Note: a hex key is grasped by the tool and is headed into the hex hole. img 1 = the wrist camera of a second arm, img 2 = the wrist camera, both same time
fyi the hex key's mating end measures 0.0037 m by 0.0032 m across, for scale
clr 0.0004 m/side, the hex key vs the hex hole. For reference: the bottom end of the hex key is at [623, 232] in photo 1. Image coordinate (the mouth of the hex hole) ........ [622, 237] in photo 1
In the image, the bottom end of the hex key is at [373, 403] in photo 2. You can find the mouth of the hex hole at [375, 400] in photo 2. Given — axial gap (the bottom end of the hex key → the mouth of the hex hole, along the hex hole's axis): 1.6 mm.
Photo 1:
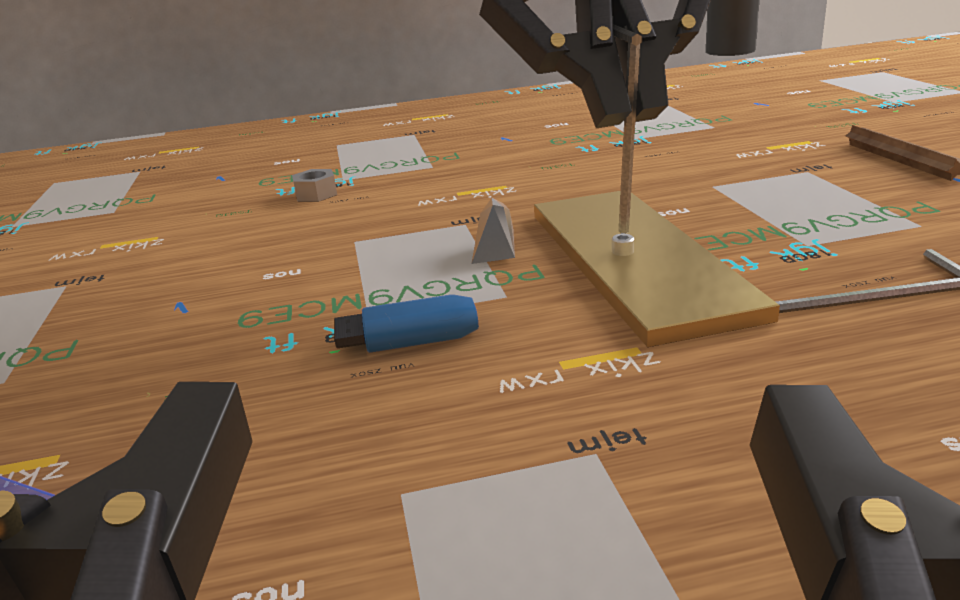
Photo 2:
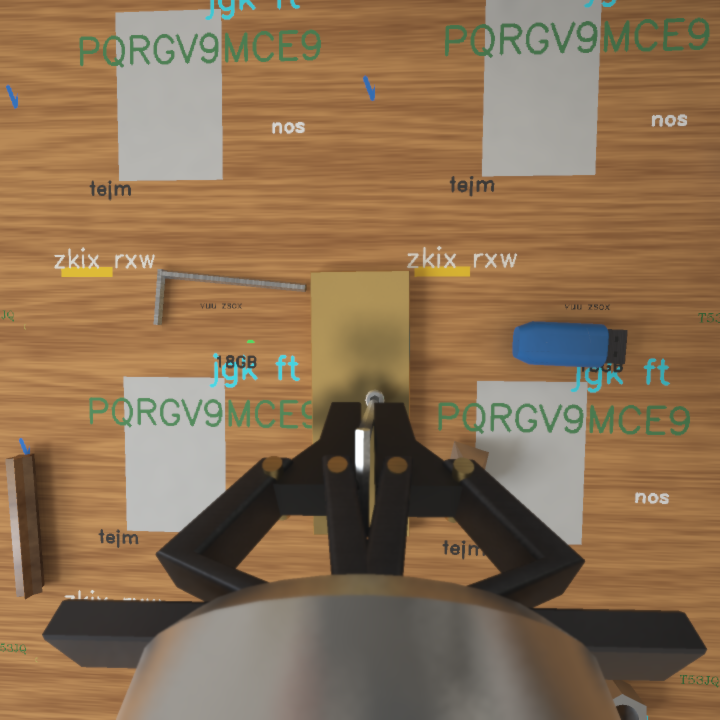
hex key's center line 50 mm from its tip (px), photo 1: [631, 87]
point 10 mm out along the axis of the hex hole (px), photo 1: [623, 210]
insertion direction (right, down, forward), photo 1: [0.08, 0.89, 0.45]
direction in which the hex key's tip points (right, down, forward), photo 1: [0.04, 0.88, 0.48]
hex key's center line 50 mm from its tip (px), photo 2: [366, 425]
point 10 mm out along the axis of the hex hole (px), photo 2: [374, 404]
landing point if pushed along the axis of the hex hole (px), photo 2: [373, 402]
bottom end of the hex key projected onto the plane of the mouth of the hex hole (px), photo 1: [623, 236]

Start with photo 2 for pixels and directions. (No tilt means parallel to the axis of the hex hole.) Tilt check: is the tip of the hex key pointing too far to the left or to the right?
right

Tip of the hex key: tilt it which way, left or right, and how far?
2° to the left

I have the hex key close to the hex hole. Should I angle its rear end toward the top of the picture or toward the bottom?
Bottom

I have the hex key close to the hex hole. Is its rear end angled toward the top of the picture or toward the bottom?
Top
